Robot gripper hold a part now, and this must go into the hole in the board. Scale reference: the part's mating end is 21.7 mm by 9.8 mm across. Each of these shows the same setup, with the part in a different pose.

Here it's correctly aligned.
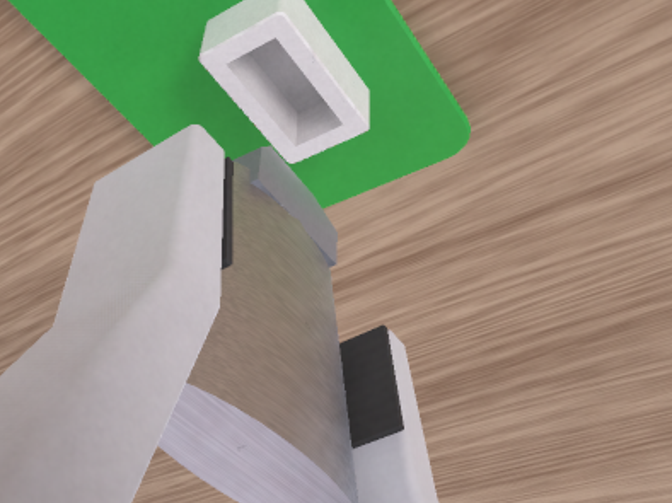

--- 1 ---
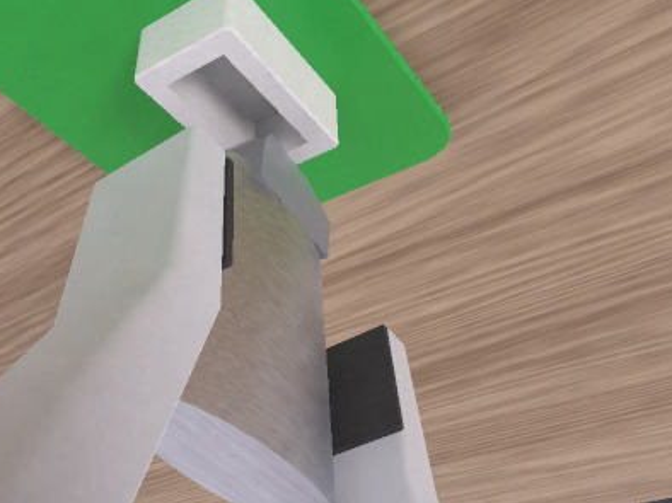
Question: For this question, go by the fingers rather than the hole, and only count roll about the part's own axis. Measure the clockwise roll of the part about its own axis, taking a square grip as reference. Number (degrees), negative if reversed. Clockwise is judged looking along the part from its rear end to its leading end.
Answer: 6
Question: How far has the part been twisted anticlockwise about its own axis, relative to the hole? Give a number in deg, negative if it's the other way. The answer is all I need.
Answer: -6
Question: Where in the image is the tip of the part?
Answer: (275, 162)
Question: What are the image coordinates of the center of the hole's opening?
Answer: (240, 114)
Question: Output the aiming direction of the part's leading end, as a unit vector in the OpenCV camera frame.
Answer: [0.11, -0.80, 0.60]

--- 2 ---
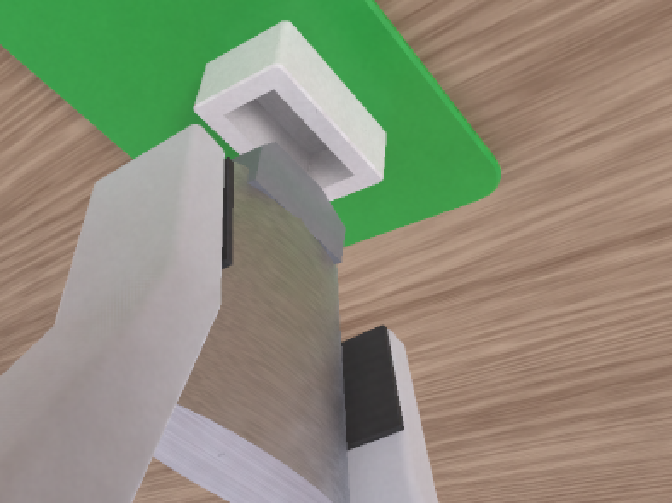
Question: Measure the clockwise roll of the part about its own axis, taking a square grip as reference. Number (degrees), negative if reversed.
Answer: -3
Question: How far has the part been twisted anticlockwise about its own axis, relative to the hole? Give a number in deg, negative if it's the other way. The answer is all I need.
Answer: 0
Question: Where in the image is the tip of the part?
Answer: (285, 171)
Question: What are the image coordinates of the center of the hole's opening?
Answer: (290, 146)
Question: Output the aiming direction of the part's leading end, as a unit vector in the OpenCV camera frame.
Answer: [0.16, -0.77, 0.62]

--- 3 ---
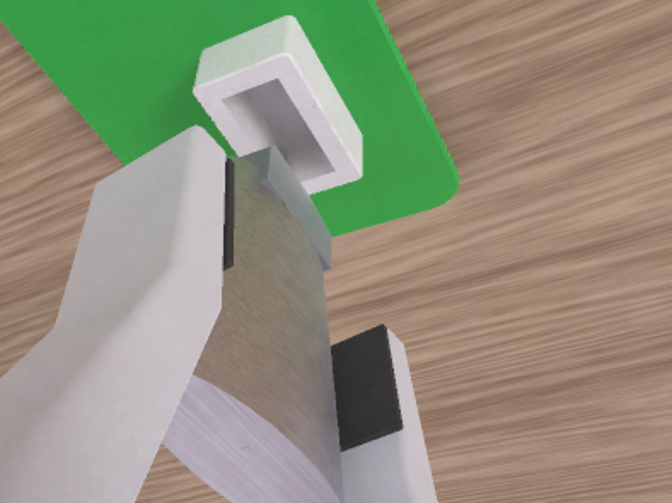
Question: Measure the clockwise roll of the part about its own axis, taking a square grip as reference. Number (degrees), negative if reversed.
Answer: 7
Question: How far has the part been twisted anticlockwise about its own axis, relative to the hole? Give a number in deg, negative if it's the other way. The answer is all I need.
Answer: 0
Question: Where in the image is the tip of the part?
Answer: (277, 176)
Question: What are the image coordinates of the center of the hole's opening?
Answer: (280, 136)
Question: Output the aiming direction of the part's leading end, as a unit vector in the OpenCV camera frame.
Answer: [0.09, -0.73, 0.68]

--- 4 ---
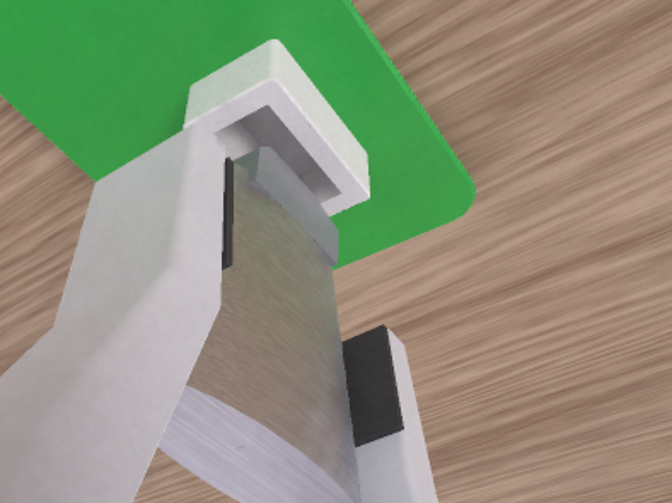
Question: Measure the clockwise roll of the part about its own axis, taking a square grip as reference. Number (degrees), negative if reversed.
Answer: -1
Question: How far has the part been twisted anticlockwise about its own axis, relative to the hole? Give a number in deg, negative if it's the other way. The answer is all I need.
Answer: 1
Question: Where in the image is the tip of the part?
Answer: (278, 177)
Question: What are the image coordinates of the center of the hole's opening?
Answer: (279, 164)
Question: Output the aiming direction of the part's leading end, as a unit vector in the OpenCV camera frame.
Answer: [0.09, -0.73, 0.68]

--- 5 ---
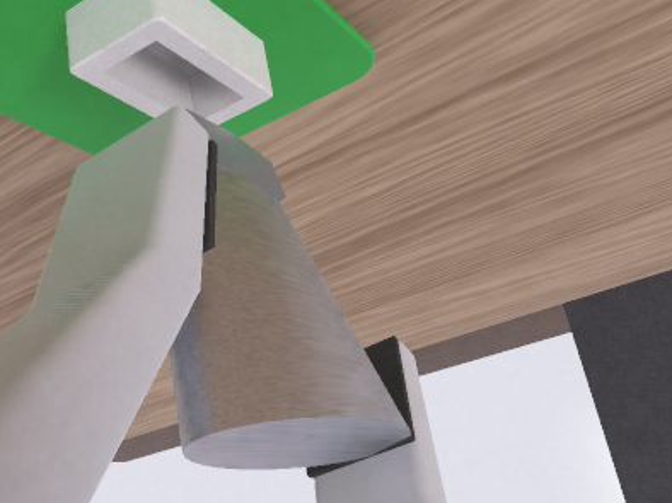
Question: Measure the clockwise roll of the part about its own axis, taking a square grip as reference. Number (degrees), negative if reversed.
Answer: -7
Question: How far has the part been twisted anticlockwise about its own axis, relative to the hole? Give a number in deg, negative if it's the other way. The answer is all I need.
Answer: 2
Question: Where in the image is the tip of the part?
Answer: (194, 130)
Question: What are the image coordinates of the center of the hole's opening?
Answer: (177, 85)
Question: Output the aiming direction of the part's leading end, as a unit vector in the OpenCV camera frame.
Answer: [-0.32, -0.82, 0.47]

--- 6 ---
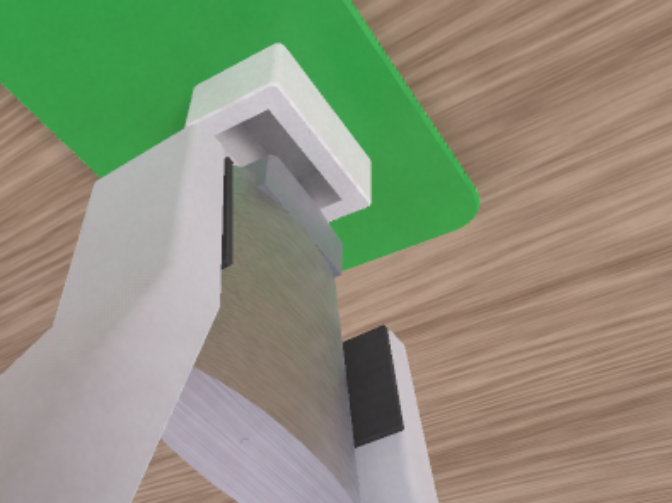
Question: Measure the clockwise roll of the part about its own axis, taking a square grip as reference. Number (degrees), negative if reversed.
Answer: 0
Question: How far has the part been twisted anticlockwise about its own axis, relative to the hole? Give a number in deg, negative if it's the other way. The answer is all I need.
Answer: 0
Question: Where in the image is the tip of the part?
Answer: (284, 188)
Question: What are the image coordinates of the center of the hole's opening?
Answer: (279, 168)
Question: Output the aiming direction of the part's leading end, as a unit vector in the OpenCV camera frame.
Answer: [0.11, -0.68, 0.73]

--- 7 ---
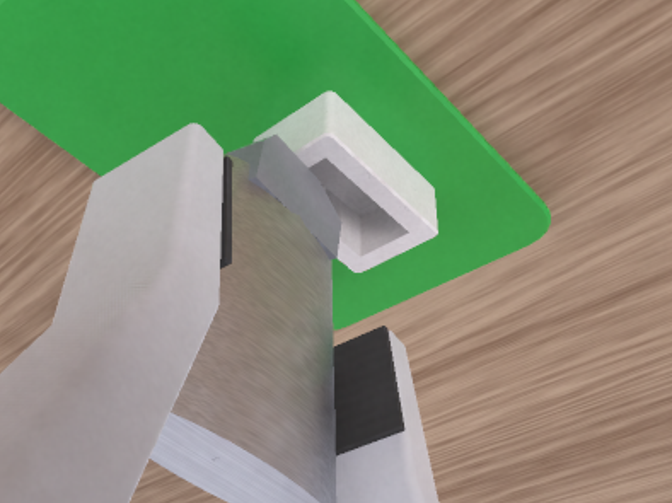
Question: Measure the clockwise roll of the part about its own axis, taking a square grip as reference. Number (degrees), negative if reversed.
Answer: 0
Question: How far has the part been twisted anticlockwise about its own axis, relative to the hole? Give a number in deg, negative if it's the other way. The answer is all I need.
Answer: -8
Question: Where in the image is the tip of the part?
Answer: (284, 162)
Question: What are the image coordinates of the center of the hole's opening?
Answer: (344, 210)
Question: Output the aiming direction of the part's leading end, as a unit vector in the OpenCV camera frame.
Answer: [0.17, -0.80, 0.57]
